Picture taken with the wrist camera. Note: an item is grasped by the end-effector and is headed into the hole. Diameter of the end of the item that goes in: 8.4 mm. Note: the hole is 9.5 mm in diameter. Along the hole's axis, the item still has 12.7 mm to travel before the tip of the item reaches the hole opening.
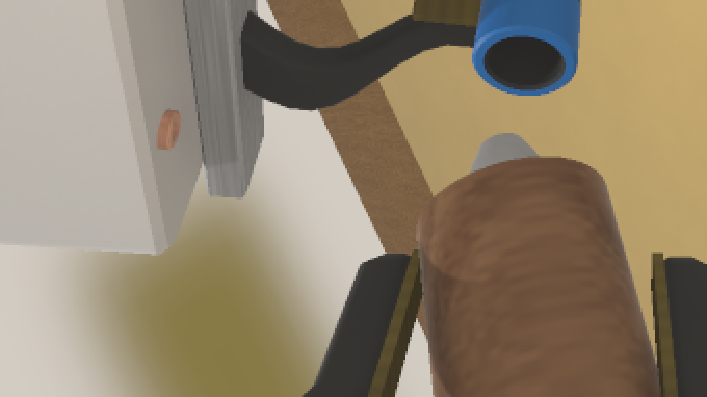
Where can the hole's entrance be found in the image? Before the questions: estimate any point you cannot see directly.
(524, 64)
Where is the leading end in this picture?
(501, 147)
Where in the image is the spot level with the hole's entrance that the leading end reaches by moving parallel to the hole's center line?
(513, 61)
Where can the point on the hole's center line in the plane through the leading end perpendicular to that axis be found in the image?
(513, 150)
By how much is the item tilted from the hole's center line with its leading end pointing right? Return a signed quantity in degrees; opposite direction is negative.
-16
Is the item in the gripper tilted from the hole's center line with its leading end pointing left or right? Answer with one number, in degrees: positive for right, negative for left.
-16
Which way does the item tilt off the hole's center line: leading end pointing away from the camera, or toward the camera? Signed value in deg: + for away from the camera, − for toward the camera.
0
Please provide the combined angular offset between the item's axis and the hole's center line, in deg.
16
